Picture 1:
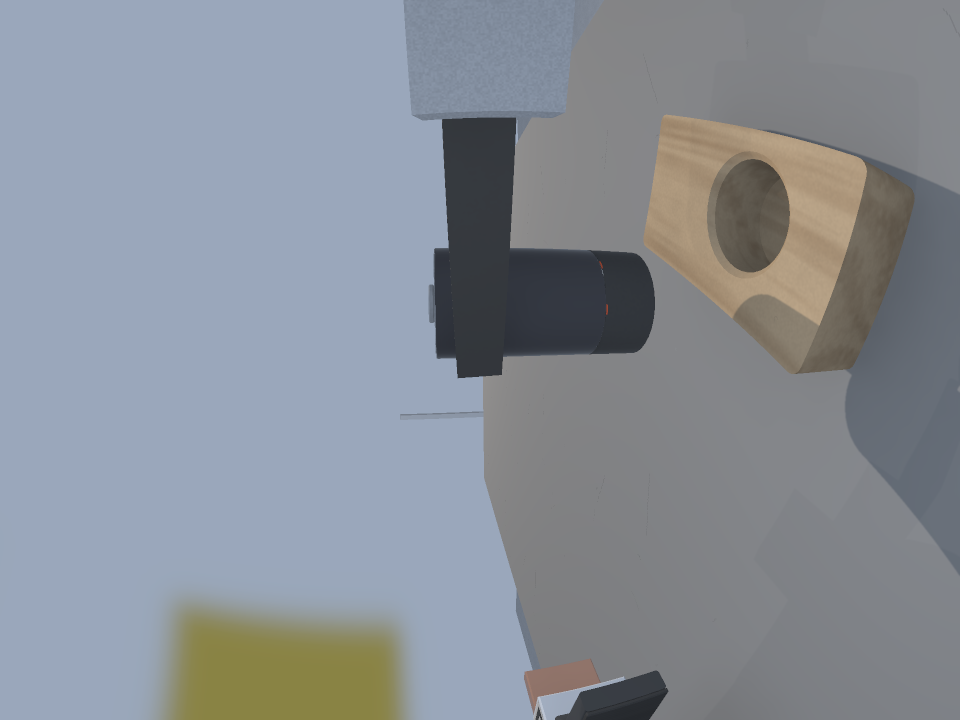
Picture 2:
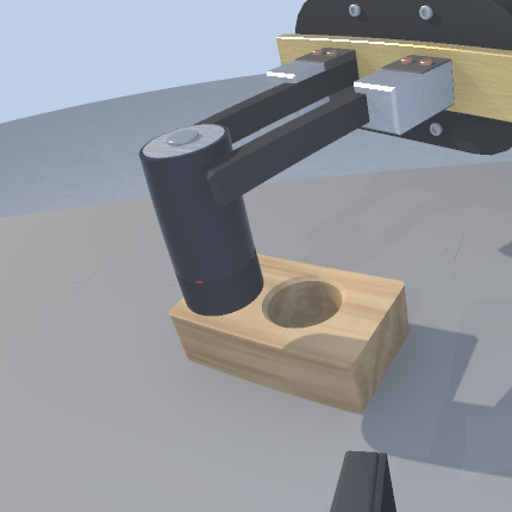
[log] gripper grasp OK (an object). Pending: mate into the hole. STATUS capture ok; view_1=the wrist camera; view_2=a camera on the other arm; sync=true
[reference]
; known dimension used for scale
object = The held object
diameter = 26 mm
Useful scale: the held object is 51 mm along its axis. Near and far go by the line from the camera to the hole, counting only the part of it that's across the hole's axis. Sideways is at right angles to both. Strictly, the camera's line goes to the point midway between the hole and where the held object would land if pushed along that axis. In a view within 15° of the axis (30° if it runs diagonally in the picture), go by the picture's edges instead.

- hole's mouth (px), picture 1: [744, 214]
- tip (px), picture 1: [631, 302]
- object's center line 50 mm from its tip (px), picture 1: [434, 303]
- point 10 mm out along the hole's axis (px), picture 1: [713, 208]
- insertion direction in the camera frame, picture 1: [0.99, -0.03, 0.11]
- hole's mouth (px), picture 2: [303, 299]
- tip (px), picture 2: [224, 290]
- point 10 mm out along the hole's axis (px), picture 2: [298, 277]
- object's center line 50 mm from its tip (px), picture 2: [183, 139]
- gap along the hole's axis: 2.30 cm
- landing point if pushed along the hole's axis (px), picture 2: [242, 345]
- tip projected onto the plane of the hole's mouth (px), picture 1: [701, 304]
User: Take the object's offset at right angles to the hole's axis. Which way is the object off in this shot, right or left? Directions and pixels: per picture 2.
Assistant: It's off to the left.
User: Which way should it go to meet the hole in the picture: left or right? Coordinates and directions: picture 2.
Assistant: Right
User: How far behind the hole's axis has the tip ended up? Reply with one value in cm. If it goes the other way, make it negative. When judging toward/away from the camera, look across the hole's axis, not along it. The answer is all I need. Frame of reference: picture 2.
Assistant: -1.59
